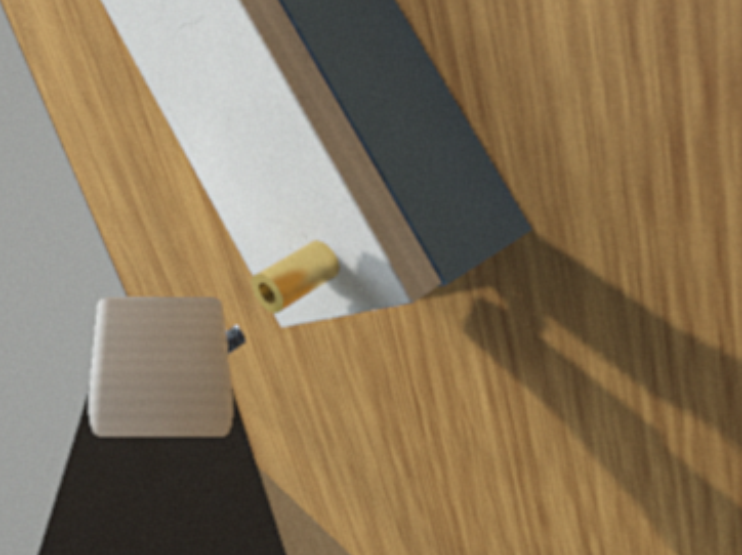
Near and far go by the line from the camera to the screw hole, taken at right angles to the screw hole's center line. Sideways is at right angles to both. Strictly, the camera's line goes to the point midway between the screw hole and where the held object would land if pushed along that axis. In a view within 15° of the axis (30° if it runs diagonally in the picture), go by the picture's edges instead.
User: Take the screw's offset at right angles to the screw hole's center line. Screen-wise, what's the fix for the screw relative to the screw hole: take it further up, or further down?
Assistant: Take it further up on the screen.

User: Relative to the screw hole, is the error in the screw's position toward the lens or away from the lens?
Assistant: Away from the lens

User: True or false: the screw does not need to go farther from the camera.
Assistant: True

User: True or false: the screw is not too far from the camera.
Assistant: False
